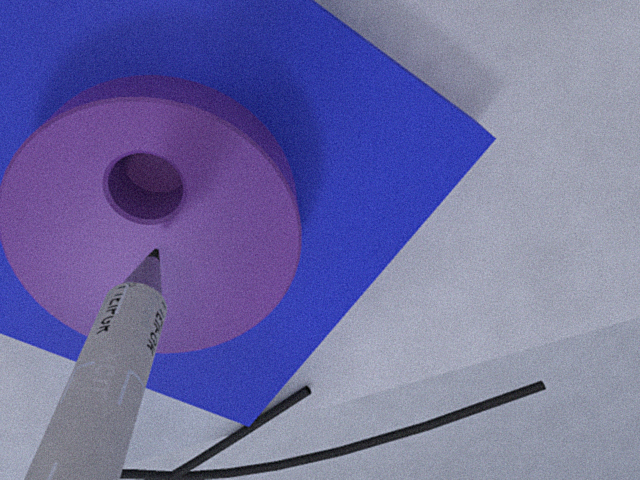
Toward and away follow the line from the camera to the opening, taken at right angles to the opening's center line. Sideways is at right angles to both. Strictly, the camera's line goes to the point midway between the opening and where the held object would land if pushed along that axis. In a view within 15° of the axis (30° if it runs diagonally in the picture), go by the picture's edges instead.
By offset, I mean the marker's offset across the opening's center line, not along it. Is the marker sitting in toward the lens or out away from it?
out
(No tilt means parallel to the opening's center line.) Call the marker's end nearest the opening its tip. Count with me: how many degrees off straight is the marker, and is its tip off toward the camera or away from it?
3 degrees, toward the camera.
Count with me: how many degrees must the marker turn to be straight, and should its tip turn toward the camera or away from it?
3 degrees, away from the camera.
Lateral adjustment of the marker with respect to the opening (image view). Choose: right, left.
Left
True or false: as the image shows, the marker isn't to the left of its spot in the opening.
True
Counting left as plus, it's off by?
-10.3 mm
